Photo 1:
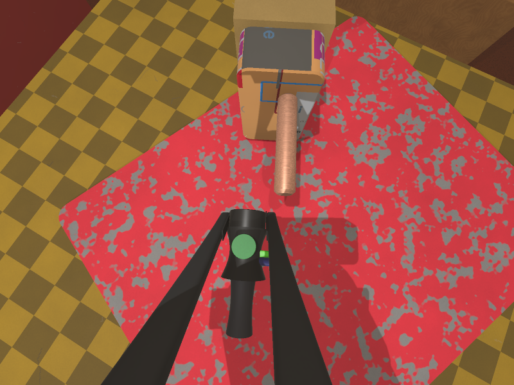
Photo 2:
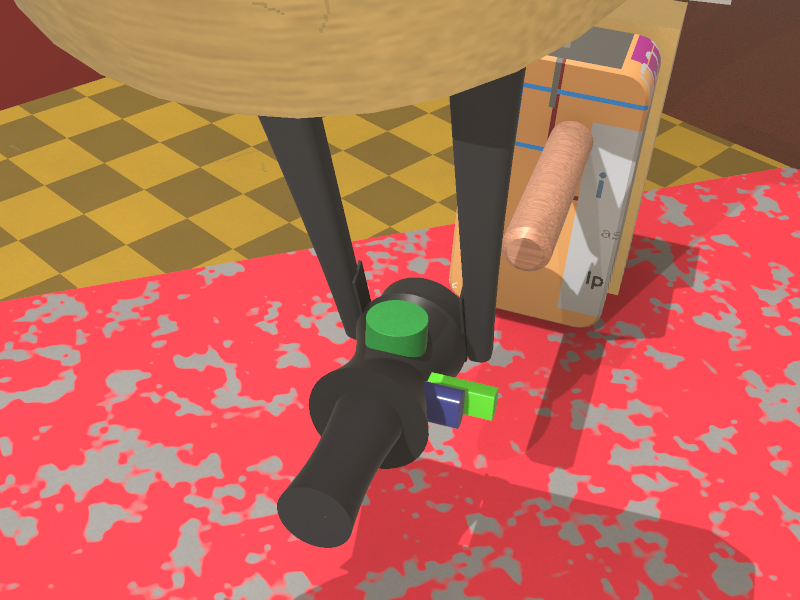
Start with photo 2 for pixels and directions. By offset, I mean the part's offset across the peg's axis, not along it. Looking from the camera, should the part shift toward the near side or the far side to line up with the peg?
Near side
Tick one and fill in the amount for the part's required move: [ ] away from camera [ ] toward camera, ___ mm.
Toward camera, 20.6 mm
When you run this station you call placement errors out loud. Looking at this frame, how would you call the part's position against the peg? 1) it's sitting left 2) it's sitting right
1
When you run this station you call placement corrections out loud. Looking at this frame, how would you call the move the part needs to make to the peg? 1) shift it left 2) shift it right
2
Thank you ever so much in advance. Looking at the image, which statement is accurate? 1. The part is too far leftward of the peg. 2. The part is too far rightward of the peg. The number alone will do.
1
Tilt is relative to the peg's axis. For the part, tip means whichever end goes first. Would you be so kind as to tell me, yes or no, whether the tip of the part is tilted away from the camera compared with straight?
Yes
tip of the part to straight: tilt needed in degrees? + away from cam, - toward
-1.5°
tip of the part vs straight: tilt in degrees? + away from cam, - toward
+1.5°
